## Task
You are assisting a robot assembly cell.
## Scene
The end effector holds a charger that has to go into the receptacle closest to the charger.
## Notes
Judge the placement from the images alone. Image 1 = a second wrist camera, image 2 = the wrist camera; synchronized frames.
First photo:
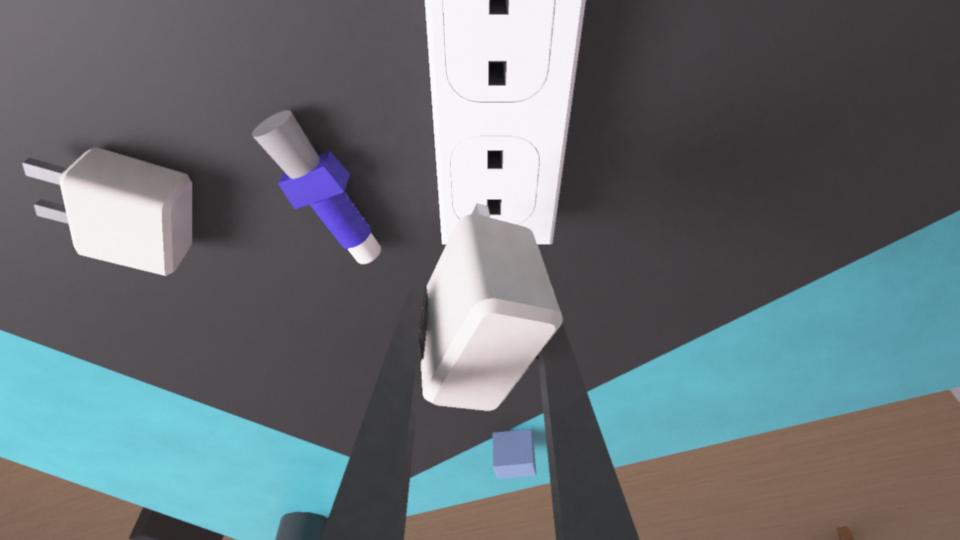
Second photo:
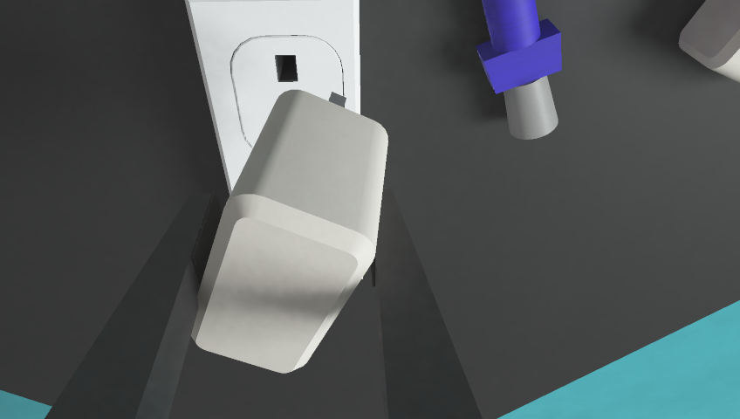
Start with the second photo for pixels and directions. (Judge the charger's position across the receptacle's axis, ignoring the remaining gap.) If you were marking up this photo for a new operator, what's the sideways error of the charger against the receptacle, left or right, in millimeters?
Right, 10 mm
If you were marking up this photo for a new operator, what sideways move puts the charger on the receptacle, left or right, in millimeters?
Left, 10 mm
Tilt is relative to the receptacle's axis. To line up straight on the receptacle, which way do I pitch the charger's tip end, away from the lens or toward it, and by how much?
Away from the lens, 3°
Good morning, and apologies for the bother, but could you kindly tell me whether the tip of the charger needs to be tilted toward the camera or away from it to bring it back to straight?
Away
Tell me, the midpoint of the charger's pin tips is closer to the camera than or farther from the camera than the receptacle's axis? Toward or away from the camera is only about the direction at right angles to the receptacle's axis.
Closer
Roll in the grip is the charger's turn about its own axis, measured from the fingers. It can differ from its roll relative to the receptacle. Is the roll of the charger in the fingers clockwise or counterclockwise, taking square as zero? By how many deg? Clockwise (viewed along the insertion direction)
Clockwise, 23 deg
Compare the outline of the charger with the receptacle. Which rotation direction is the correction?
Counterclockwise
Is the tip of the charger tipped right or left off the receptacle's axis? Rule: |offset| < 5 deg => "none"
Right
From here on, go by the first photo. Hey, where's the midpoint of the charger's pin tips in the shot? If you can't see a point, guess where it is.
(466, 234)
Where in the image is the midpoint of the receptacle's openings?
(494, 184)
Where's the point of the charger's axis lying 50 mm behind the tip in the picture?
(486, 345)
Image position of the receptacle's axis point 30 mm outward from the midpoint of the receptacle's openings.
(496, 234)
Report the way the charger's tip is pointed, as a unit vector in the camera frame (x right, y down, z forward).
[-0.14, -0.68, 0.72]
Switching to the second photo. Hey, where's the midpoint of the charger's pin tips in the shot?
(320, 136)
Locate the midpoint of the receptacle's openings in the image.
(290, 102)
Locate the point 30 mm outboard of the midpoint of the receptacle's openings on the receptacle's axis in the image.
(281, 154)
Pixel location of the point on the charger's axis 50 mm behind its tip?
(277, 276)
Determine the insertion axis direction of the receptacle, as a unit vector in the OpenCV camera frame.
[-0.05, -0.64, 0.77]
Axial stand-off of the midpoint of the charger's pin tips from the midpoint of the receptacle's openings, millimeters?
26 mm
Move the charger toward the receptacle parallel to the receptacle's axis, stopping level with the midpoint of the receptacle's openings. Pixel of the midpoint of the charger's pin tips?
(323, 92)
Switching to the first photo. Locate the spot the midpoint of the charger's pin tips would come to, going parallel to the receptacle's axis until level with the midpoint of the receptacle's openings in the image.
(467, 191)
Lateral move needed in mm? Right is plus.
11 mm
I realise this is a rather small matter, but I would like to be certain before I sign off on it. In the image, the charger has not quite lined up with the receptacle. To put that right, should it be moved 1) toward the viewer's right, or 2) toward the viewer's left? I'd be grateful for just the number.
1
